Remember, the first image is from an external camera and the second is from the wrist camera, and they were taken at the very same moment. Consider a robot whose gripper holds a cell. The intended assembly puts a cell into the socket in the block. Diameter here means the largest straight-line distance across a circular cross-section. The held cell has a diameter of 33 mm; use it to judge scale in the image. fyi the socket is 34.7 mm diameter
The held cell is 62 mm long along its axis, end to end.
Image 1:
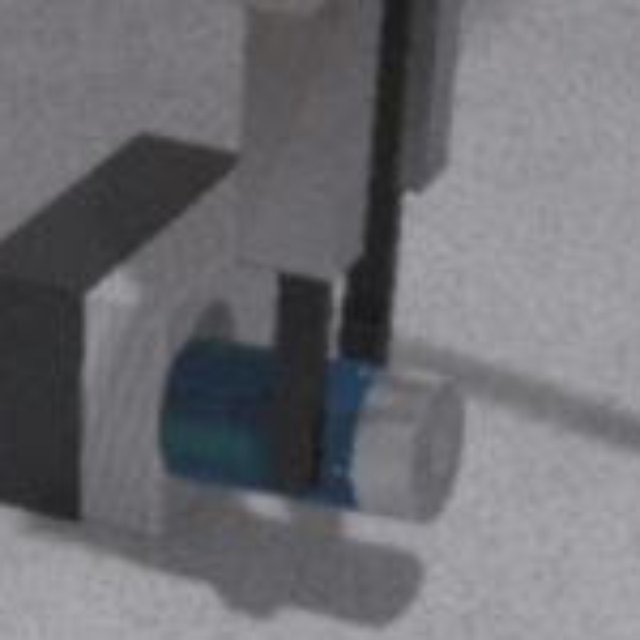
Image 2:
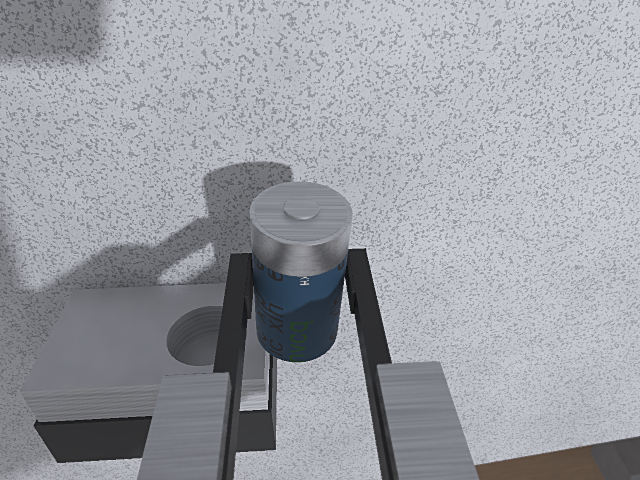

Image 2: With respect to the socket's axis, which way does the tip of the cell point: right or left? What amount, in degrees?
2° left
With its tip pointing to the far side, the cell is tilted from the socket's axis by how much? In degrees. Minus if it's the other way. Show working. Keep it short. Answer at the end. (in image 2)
If it were straight, the cell would be seen about 43° from end-on
It's seen about 38° from end-on
Its back end leans 43 - 38 = 5° to the near side, so its tip points to the far side
Answer: 5
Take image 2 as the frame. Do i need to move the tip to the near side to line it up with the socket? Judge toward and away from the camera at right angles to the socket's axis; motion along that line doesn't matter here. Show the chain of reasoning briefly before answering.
Image 2: tip at [297, 328], socket at [207, 333]
Image 1: tip at [189, 407], socket at [206, 370]
Let g be the gap along the axis, d the offset away from image 2's camera, and s the offset to the right in image 2
s ≈ 37.1 mm
In image 2 it looks -6.7 mm out along the axis: 0.69 g + 0.72 d - 0.09 s = -6.7
In image 1 it looks 9.1 mm across the axis (down is positive): 0.8 d + 0.6 s = 9.1
Solving: g = 12.3 mm, d = -16.5 mm
Answer: no
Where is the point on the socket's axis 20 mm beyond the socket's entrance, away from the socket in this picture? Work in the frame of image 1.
[283, 388]
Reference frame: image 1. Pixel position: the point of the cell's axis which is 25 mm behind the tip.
[289, 425]
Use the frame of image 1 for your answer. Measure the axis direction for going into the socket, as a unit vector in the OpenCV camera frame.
[-0.94, -0.24, 0.24]
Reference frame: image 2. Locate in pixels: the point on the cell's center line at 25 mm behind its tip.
[298, 286]
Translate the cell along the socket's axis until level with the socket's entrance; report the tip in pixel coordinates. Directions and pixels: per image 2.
[298, 347]
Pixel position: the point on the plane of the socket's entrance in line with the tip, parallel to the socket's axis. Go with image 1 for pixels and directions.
[140, 395]
